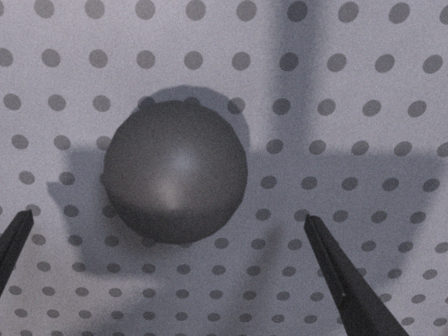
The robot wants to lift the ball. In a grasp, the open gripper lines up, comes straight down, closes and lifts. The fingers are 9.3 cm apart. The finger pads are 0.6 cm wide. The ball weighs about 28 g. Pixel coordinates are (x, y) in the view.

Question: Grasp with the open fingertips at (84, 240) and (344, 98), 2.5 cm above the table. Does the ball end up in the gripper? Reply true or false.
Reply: true
